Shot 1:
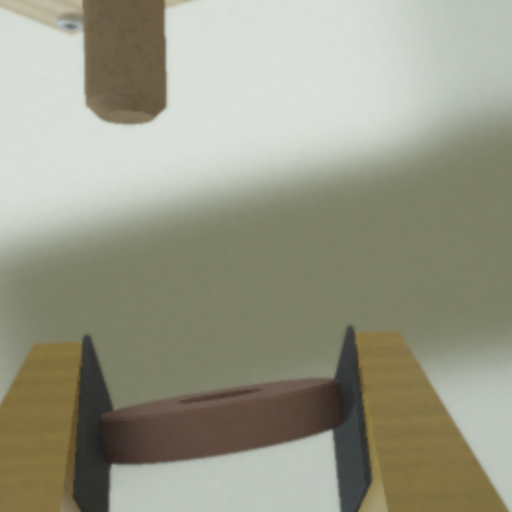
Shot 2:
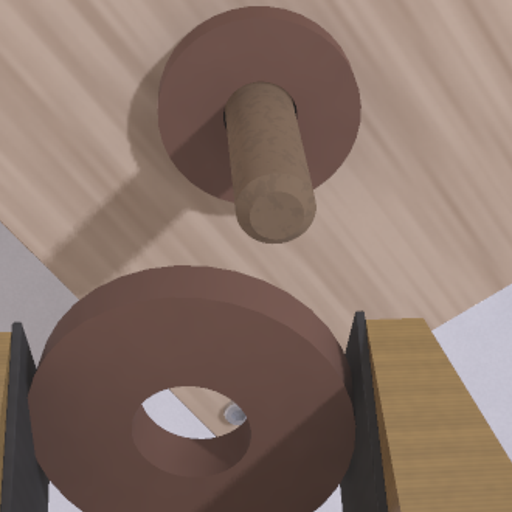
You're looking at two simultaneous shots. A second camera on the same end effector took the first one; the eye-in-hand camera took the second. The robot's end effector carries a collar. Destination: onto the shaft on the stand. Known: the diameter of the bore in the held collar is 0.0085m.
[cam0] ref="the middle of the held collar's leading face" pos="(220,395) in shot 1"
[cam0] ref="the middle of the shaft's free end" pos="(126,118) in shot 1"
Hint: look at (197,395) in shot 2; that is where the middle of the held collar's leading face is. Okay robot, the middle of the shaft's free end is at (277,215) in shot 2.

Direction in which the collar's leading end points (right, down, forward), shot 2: [0.01, -0.54, 0.84]
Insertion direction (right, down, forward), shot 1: [-0.03, -1.00, 0.05]
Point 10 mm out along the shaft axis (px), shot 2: (286,271)
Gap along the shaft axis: 0.028 m
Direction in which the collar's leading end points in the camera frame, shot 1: [-0.15, -0.99, 0.04]
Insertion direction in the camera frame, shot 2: [-0.11, -0.54, 0.84]
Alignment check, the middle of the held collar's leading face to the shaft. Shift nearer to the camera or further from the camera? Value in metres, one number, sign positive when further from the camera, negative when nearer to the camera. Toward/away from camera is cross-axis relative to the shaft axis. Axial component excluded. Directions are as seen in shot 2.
0.001
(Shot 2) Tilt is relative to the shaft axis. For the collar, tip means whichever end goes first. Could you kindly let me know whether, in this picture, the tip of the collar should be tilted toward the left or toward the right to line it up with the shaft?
The tip should be tilted toward the left.
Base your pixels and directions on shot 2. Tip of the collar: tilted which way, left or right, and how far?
7° to the right
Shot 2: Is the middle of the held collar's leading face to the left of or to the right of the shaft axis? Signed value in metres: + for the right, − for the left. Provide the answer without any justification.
-0.008
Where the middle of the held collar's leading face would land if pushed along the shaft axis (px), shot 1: (212,118)
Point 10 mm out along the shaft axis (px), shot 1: (129,219)
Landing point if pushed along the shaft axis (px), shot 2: (191,213)
